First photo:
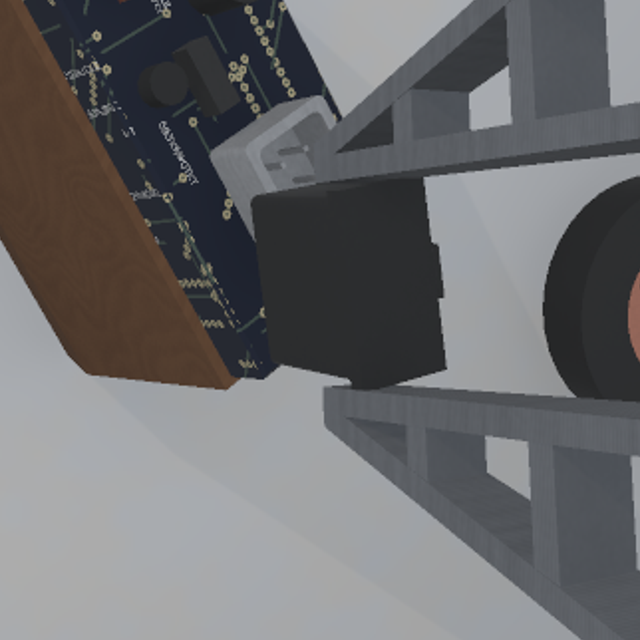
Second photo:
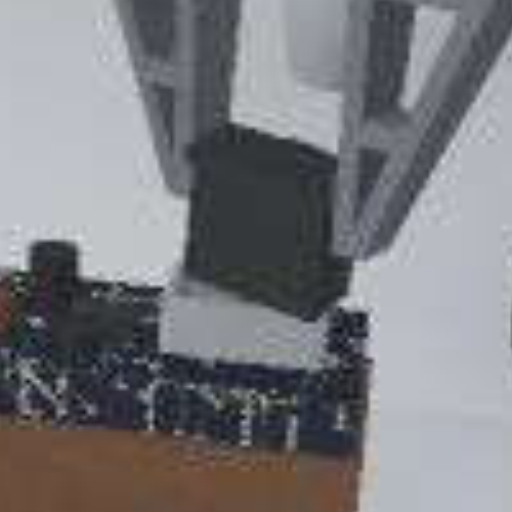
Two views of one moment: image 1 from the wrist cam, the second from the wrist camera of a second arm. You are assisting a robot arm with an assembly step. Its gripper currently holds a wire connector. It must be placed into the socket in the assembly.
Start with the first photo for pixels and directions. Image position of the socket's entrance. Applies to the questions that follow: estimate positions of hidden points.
(324, 199)

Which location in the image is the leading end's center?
(297, 272)

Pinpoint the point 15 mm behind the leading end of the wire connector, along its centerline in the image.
(376, 280)

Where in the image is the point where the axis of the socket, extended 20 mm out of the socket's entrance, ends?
(431, 187)

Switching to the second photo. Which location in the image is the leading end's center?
(265, 285)

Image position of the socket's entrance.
(249, 287)

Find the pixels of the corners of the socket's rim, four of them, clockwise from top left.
(186, 263), (323, 279), (317, 312), (172, 294)

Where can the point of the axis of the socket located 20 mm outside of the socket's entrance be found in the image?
(260, 151)

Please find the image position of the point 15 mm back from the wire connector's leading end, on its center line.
(279, 180)

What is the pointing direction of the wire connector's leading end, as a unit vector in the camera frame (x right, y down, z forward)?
[-0.11, 0.87, 0.49]

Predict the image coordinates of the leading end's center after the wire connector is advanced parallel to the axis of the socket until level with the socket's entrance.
(261, 327)

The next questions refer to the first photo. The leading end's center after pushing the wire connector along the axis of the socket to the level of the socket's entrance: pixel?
(268, 273)

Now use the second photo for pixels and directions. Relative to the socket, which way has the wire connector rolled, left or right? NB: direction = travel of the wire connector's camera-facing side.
left

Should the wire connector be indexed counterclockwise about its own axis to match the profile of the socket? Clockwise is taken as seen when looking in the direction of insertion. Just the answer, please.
yes

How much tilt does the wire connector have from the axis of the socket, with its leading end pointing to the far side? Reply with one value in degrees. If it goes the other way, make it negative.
4

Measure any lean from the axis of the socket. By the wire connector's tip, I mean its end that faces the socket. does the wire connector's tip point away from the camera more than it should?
yes

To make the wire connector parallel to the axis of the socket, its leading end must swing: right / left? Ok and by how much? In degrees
right, 2°

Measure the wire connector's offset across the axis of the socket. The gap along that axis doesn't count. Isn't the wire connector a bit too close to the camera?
Yes

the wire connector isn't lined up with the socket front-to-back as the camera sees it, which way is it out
forward, toward the camera

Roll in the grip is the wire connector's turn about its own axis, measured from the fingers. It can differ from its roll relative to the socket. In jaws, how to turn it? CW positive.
+9°

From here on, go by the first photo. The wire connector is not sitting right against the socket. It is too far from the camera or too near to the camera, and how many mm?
Too near to the camera, by 9.3 mm.

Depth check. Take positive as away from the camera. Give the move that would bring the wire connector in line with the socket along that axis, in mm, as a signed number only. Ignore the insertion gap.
+9.3
